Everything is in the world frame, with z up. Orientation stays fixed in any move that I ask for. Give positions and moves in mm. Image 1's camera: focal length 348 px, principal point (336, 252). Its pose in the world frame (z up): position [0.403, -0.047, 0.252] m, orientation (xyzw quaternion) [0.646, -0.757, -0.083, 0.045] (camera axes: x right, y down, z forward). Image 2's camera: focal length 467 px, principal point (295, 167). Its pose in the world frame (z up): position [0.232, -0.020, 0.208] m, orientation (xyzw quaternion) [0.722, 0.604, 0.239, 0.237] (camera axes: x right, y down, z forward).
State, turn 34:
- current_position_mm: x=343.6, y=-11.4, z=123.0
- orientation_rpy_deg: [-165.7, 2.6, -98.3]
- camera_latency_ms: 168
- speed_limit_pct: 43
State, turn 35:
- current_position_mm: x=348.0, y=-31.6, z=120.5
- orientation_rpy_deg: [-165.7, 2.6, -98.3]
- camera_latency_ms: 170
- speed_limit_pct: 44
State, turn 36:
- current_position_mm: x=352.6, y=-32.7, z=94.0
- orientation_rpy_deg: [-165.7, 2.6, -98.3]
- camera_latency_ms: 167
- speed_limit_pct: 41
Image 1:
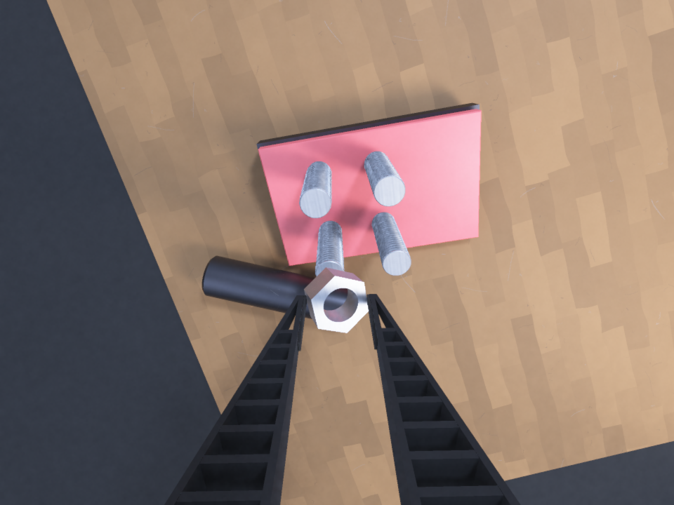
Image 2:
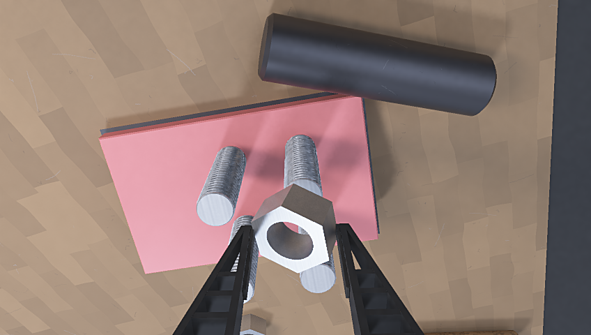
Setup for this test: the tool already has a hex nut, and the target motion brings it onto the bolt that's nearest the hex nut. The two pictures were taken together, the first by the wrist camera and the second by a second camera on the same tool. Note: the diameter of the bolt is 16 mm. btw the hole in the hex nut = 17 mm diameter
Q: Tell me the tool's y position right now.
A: -32.7
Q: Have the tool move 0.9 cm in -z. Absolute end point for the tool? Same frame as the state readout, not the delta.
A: x=352.6, y=-32.7, z=85.0
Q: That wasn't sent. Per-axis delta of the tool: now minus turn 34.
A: x=9.0, y=-21.3, z=-29.0
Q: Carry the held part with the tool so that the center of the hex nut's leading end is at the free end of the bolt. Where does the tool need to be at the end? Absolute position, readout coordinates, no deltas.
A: x=358.9, y=-31.7, z=76.6
